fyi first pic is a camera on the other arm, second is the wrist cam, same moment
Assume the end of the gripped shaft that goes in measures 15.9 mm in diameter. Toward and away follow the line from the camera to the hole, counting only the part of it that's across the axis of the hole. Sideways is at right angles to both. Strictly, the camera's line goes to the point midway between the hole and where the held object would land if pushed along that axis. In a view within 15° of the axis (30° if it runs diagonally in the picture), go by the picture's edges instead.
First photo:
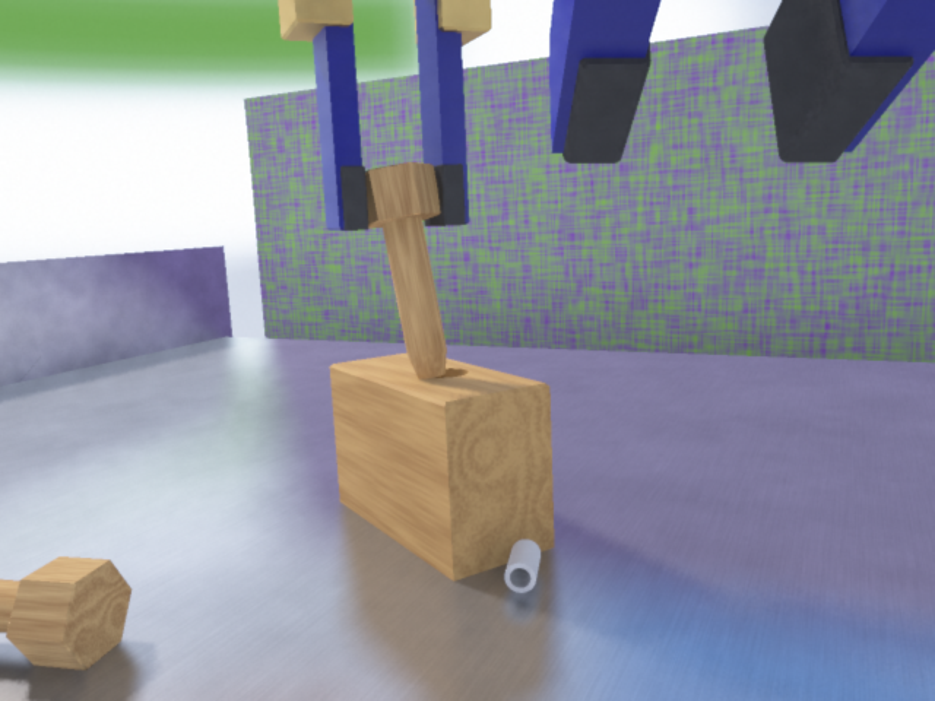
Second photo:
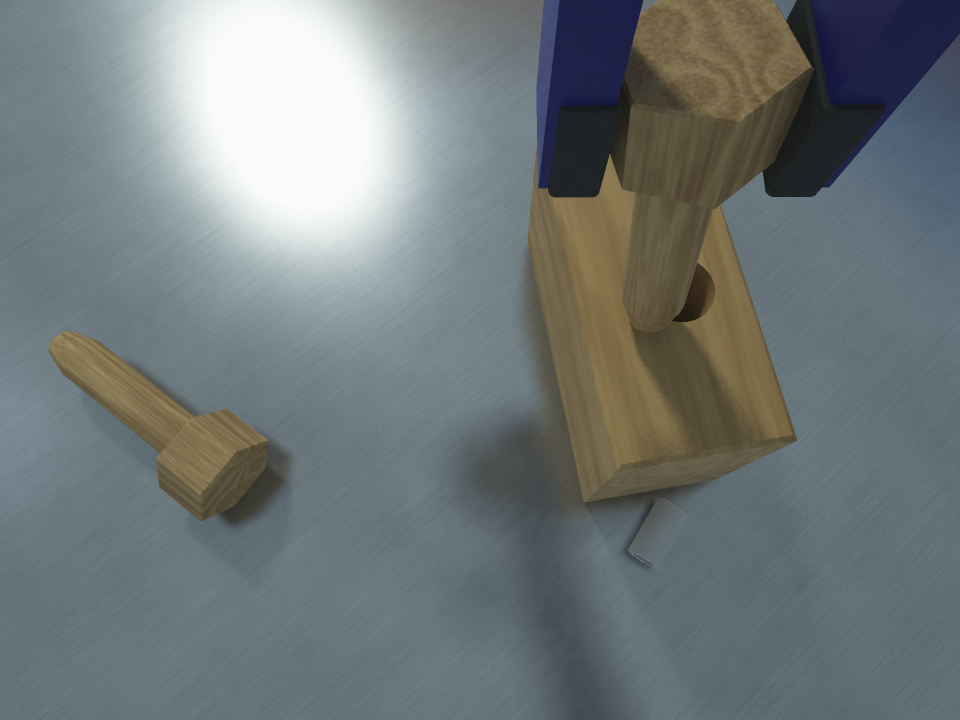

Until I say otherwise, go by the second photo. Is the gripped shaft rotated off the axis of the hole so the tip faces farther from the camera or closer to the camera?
closer

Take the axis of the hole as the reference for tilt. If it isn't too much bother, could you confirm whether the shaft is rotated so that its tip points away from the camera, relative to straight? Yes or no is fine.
No

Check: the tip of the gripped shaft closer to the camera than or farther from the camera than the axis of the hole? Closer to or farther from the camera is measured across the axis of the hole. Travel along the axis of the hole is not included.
closer

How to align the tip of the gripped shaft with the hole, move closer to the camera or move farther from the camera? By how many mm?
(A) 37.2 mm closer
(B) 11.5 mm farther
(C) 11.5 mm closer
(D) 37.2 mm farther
B

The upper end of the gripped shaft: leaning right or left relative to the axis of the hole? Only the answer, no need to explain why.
left

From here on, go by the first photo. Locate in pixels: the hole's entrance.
(445, 373)

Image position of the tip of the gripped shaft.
(431, 376)

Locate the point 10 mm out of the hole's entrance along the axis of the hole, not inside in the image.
(444, 349)

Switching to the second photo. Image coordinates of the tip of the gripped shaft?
(649, 314)

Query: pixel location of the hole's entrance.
(678, 288)

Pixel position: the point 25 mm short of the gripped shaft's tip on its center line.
(660, 260)

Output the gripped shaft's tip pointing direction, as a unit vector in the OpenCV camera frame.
[0.11, 0.45, 0.89]

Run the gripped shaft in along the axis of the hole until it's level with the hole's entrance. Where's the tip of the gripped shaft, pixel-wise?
(648, 316)

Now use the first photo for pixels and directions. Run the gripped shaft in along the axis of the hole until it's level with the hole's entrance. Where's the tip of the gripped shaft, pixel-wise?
(432, 378)

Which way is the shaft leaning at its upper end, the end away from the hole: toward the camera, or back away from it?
Back away from it

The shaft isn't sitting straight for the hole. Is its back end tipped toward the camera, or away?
Away
